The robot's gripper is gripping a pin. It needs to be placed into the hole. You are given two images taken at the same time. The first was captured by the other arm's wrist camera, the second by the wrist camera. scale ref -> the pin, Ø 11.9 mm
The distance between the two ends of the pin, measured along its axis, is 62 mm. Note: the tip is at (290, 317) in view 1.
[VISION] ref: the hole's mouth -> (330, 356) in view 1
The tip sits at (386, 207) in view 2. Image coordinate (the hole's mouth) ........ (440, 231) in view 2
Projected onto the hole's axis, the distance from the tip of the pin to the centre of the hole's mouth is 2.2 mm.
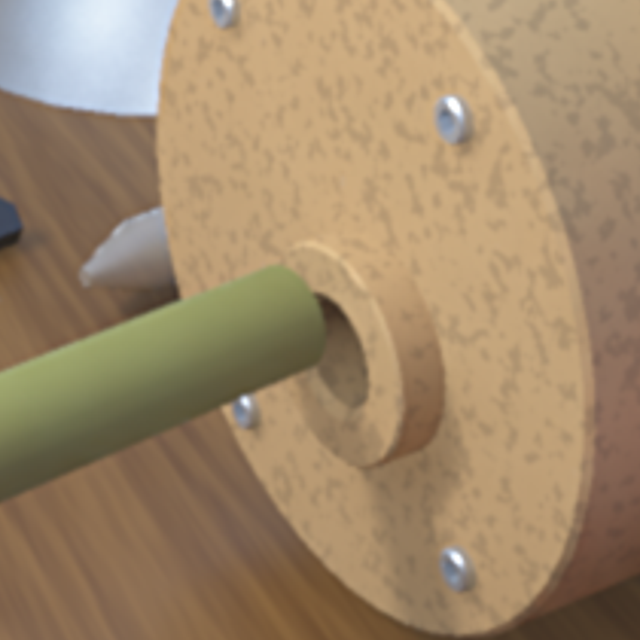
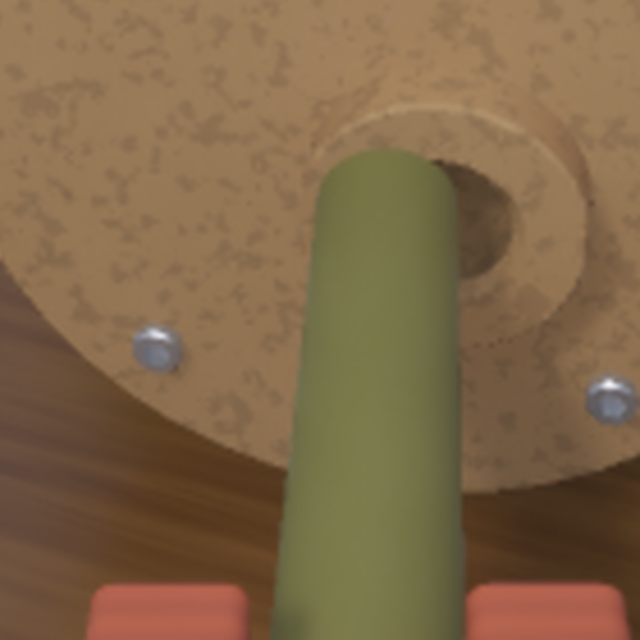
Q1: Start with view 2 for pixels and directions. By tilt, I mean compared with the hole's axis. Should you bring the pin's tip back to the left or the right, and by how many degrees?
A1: The right, 6°
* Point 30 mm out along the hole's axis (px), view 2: (392, 509)
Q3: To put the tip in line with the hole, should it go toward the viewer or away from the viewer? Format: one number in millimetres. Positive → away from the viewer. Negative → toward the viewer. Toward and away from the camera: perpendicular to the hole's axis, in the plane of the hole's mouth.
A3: 3.0
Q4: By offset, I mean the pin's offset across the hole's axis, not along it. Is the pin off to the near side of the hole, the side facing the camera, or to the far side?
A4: near
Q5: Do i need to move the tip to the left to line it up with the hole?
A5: No
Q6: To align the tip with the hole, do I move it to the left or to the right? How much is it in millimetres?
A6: Right, 4.8 mm
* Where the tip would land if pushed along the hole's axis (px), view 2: (390, 191)
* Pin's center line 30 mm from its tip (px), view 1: (59, 412)
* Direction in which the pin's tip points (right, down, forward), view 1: [0.80, -0.29, 0.53]
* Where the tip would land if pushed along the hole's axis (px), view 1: (307, 311)
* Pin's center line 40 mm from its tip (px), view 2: (368, 618)
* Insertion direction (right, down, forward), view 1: [0.86, -0.25, 0.45]
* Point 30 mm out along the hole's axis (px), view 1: (85, 441)
